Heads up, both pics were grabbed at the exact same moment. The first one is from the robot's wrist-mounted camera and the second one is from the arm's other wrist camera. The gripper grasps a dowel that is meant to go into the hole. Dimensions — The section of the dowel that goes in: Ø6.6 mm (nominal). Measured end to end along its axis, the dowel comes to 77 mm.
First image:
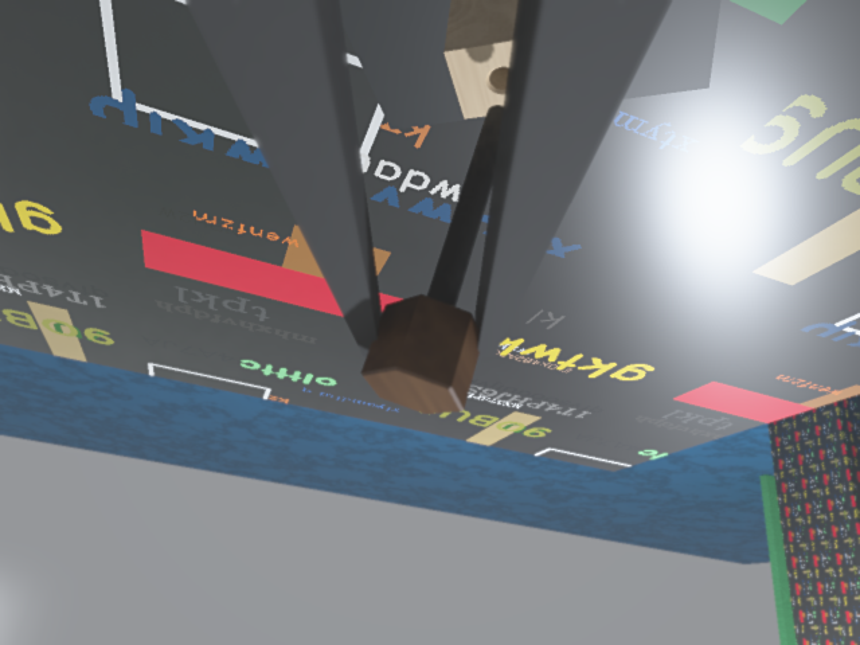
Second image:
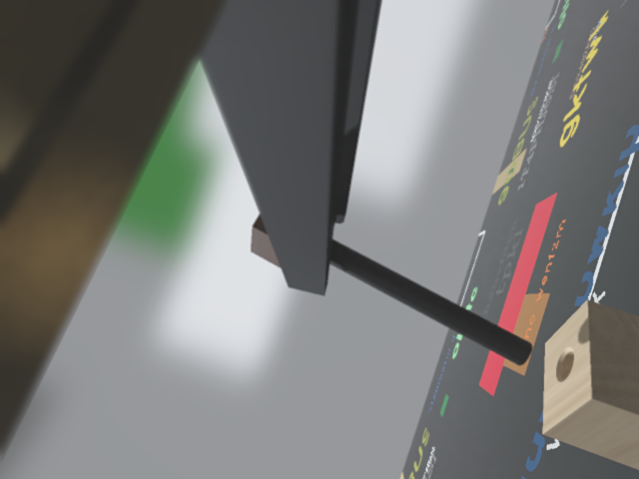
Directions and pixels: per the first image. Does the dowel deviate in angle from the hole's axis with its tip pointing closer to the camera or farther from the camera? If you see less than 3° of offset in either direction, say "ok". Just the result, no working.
ok
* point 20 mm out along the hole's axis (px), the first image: (499, 142)
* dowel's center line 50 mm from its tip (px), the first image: (447, 279)
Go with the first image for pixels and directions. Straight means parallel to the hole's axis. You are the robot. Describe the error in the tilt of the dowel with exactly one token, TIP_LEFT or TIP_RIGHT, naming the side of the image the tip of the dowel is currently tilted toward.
TIP_RIGHT
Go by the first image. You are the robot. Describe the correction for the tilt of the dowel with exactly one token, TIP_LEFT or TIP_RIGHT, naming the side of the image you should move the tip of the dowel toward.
TIP_LEFT
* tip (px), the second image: (526, 355)
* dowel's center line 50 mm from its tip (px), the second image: (352, 262)
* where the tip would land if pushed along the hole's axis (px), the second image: (559, 366)
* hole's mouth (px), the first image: (503, 80)
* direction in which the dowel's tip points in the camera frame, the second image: [0.87, 0.46, -0.19]
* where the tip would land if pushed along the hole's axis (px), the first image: (501, 90)
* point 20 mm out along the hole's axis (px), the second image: (484, 336)
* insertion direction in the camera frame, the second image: [0.94, 0.32, -0.14]
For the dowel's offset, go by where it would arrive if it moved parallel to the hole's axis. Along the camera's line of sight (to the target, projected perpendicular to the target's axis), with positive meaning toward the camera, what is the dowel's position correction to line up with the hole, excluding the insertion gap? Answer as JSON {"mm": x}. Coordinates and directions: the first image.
{"mm": 3.0}
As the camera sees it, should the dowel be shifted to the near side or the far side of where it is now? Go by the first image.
the near side
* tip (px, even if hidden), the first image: (500, 114)
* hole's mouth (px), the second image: (564, 364)
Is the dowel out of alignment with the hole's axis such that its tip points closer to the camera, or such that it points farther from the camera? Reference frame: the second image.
closer
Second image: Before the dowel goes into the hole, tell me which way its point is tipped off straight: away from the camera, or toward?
Toward
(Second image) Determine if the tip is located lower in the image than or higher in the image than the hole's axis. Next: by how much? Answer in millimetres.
lower, 0.9 mm
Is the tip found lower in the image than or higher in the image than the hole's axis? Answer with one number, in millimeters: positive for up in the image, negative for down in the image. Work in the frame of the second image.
-0.9
